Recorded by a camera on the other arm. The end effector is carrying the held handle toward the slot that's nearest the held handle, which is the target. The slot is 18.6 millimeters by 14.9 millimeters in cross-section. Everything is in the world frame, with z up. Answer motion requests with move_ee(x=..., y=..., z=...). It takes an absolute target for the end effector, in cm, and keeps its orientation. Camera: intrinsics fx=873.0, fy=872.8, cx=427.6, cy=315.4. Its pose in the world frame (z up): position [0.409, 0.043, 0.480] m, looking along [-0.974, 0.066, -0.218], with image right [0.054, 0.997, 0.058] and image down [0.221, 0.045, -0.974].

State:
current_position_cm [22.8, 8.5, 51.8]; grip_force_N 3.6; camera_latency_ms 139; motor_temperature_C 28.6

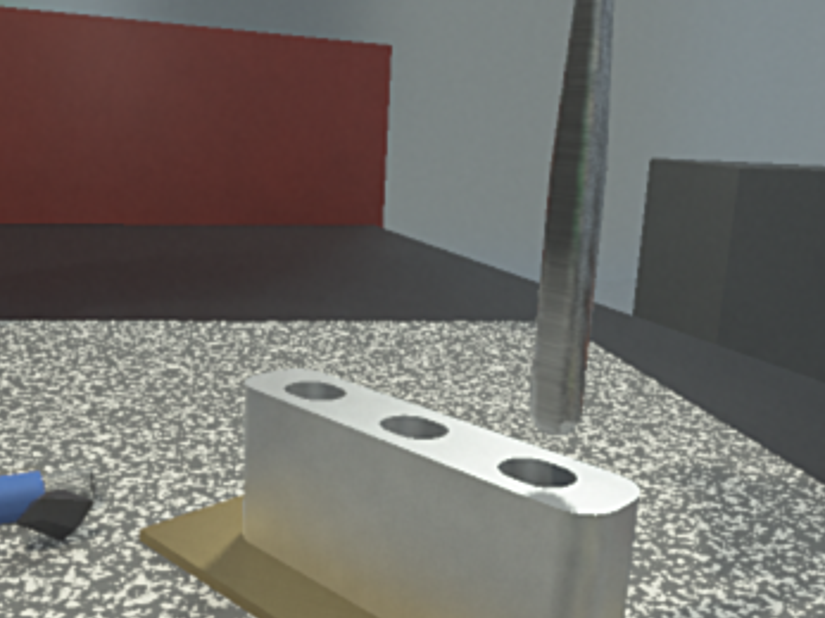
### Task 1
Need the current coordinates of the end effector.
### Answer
[22.8, 8.5, 51.8]
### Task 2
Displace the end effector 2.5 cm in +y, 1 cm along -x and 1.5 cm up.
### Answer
move_ee(x=21.8, y=11.0, z=53.3)
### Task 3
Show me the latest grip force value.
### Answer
3.6 N
